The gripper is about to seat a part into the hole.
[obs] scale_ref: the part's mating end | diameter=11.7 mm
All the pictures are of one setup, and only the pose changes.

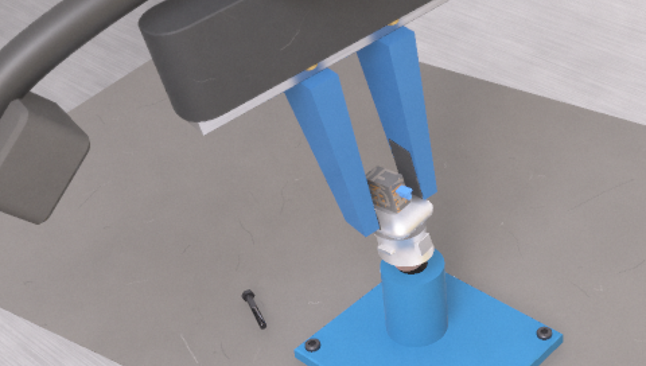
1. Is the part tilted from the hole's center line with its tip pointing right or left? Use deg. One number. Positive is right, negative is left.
10
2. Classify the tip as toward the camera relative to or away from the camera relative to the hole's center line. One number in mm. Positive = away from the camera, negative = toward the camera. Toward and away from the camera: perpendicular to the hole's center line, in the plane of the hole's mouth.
-2.1

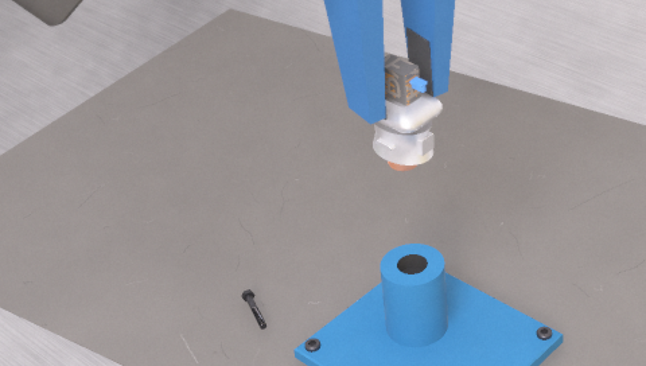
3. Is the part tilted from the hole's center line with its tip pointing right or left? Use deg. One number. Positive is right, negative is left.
-1
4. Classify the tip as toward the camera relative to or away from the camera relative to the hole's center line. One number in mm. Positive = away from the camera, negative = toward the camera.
0.1

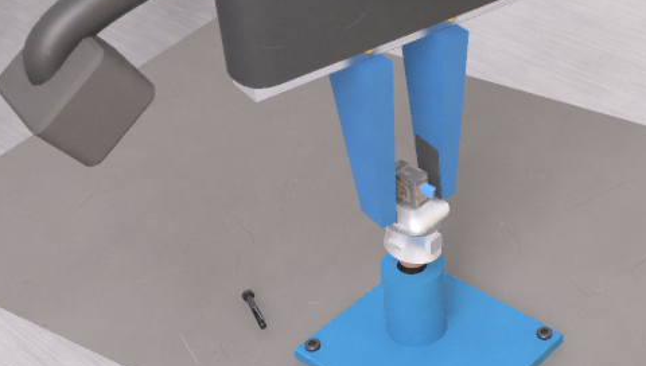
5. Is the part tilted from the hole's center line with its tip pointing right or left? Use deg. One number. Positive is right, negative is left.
0
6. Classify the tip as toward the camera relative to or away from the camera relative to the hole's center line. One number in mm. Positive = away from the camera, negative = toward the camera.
-1.4

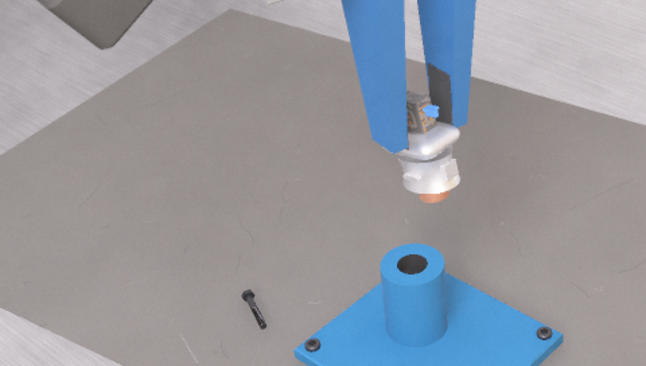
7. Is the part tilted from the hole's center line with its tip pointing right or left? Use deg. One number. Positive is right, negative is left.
9
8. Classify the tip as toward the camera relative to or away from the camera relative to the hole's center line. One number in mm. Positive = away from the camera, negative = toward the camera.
7.2

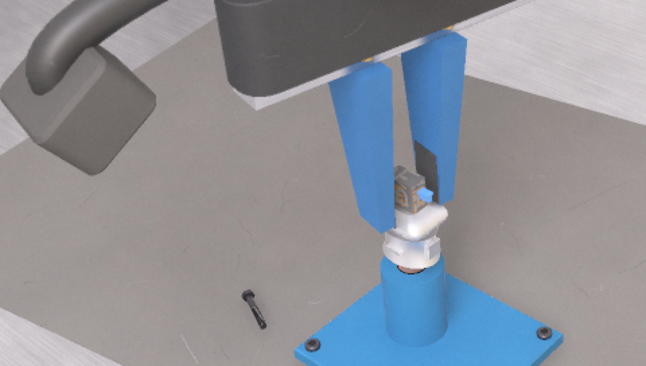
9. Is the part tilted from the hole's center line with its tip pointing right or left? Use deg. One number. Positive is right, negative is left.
0
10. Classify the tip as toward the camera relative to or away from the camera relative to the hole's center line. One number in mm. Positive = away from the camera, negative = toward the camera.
0.0

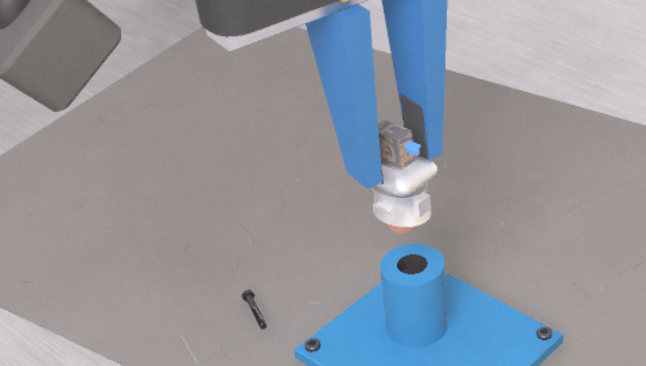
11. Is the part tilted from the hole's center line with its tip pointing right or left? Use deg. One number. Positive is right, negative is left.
2
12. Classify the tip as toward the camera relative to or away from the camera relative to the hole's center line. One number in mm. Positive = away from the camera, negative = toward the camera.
-1.4

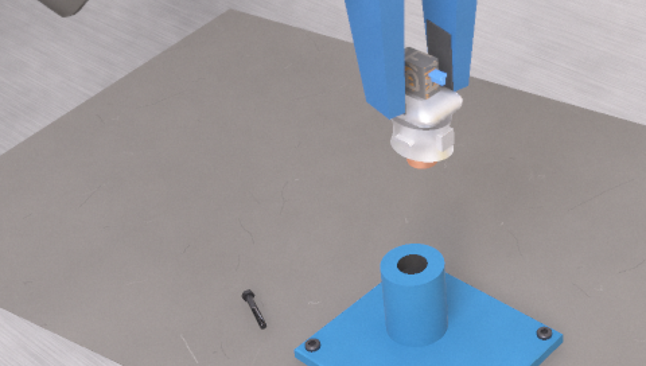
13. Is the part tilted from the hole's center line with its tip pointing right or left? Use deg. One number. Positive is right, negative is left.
0
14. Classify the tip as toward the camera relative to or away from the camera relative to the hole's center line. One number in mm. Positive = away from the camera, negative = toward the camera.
-11.6

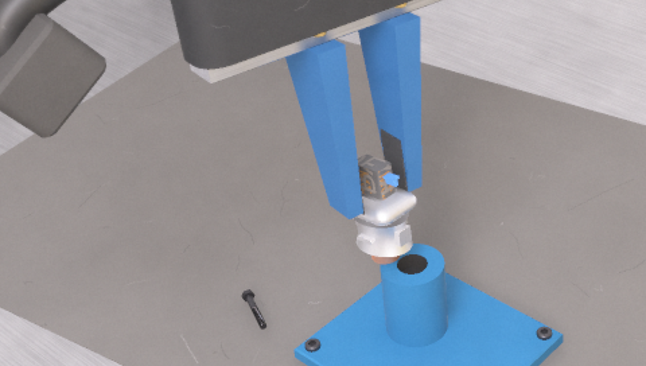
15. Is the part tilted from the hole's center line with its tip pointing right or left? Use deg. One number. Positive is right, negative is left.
3
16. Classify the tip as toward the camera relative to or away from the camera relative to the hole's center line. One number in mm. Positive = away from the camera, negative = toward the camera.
5.4
